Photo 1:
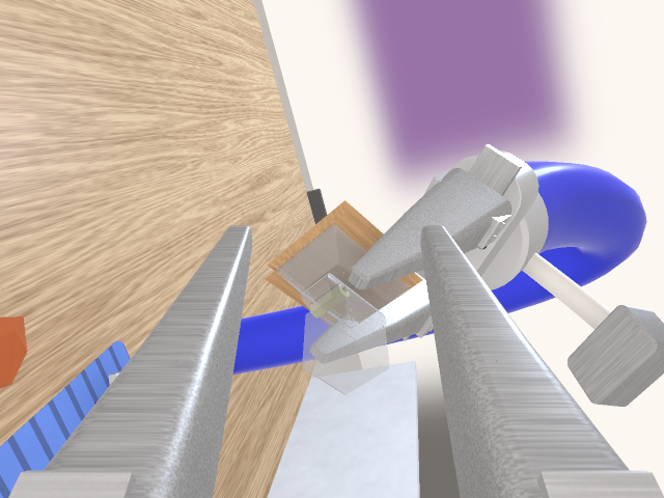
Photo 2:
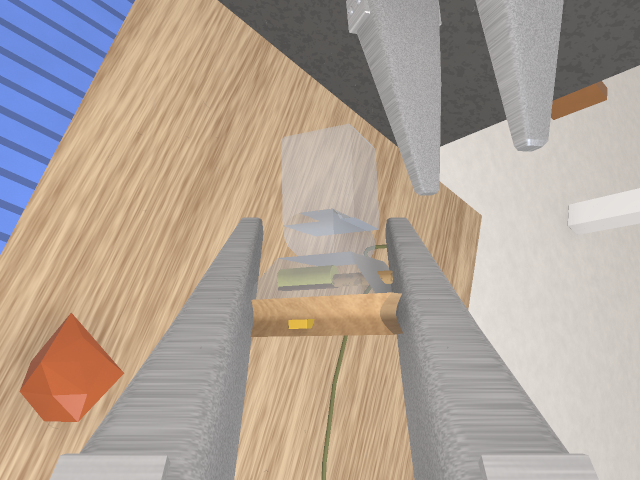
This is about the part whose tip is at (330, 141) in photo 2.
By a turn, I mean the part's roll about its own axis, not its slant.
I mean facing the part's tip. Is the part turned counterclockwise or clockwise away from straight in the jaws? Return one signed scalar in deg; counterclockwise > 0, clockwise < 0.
-24

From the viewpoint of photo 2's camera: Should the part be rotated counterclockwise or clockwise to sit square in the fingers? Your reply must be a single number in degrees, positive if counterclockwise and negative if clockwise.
-24
